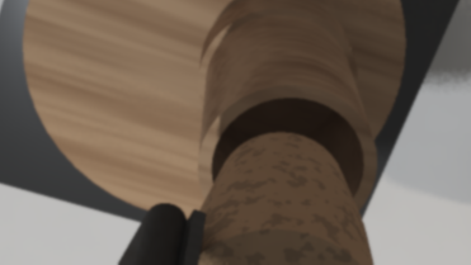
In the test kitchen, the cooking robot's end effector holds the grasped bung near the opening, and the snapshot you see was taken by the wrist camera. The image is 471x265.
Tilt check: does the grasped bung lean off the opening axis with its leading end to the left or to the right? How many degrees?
right, 4°
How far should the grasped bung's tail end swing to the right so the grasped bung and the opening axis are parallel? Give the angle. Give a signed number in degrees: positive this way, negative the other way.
4
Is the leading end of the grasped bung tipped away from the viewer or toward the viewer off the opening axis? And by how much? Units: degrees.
away, 3°
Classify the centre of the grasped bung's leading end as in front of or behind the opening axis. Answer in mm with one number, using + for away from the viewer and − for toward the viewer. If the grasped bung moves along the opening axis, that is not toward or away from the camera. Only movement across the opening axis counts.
1
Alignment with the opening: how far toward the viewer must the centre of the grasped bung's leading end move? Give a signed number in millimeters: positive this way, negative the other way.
1
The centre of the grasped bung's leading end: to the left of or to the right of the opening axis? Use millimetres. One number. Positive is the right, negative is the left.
-2
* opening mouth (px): (288, 167)
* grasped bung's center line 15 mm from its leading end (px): (279, 233)
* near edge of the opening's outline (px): (281, 98)
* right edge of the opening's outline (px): (363, 158)
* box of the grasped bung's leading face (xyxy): [217, 132, 345, 249]
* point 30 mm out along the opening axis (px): (298, 256)
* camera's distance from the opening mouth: 18.1 cm
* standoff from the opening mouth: 8 mm
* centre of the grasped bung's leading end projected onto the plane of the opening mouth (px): (279, 170)
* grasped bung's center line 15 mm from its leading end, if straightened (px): (285, 236)
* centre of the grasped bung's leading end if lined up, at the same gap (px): (290, 188)
